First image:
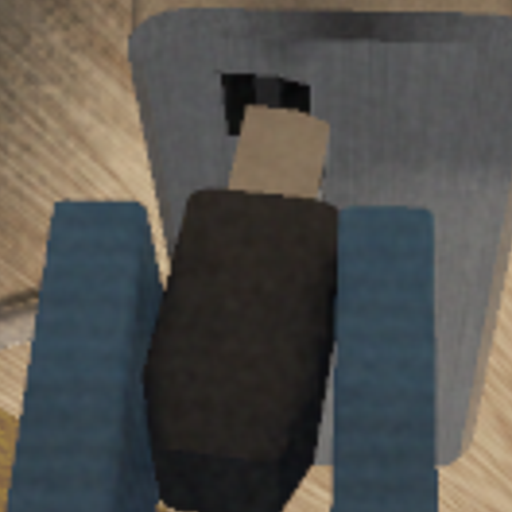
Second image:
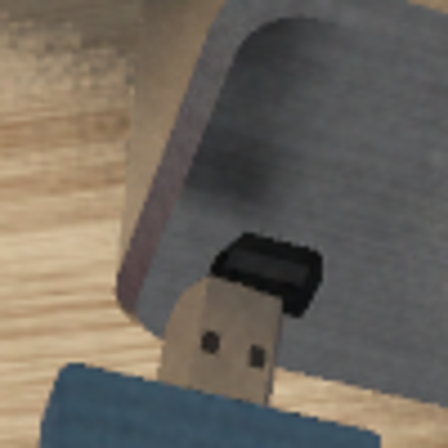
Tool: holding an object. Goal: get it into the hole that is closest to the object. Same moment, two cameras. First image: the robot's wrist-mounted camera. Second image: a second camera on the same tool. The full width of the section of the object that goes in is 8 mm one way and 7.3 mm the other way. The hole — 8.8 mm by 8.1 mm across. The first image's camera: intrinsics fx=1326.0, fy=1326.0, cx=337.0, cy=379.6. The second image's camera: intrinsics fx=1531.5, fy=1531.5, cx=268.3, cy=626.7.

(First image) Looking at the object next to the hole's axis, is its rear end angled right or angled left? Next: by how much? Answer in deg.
7 degrees left
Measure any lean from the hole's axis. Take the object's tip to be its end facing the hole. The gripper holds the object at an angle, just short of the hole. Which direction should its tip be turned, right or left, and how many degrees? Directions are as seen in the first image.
Left, 7 degrees
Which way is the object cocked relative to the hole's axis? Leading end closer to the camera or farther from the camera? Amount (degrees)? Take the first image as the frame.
5 degrees farther
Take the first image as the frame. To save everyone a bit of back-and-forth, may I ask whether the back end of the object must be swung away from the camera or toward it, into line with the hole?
Away
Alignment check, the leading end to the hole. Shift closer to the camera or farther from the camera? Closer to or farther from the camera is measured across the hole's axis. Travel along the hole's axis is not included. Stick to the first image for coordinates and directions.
farther
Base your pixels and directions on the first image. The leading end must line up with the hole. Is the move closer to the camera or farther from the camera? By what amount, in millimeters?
4 mm farther
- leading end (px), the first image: (290, 140)
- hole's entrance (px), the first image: (267, 106)
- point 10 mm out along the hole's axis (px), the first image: (261, 192)
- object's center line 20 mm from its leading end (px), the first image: (252, 318)
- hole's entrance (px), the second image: (266, 274)
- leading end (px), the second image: (231, 311)
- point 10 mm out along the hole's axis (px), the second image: (263, 375)
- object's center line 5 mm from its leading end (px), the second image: (220, 367)
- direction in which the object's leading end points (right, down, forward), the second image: [0.14, -0.90, 0.41]
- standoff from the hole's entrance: 7 mm
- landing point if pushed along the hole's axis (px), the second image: (234, 242)
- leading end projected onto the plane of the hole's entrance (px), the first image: (293, 81)
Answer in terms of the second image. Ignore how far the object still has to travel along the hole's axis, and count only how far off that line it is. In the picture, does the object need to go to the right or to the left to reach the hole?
It needs to go to the right.
